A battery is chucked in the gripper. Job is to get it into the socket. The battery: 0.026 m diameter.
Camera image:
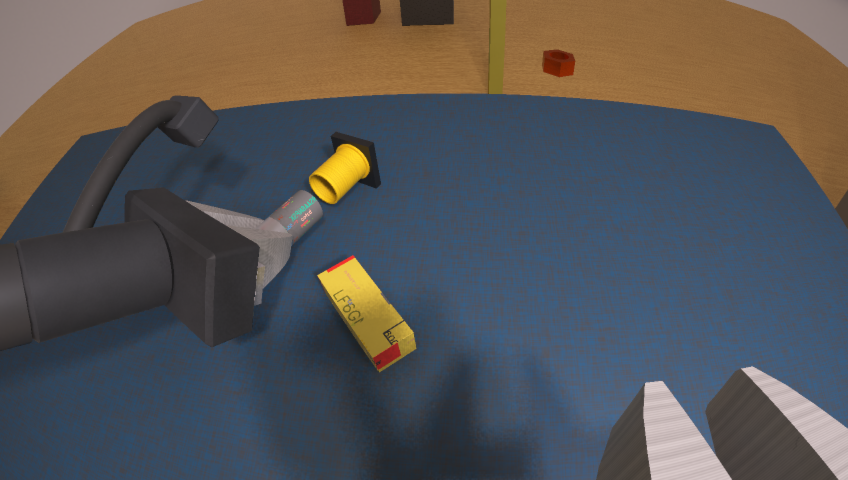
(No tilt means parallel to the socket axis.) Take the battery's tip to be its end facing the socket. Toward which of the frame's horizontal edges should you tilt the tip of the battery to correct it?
Toward the top edge
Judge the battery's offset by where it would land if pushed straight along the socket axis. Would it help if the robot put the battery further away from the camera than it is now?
Yes
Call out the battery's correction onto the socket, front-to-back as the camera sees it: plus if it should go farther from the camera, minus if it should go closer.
+5.0 mm
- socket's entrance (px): x=323, y=189
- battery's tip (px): x=309, y=204
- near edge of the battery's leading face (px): x=316, y=198
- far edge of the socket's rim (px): x=317, y=194
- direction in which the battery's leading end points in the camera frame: [0.51, -0.63, 0.59]
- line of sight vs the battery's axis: 62°
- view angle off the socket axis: 62°
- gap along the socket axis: 19.4 mm
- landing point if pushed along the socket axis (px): x=326, y=188
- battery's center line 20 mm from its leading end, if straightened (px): x=291, y=222
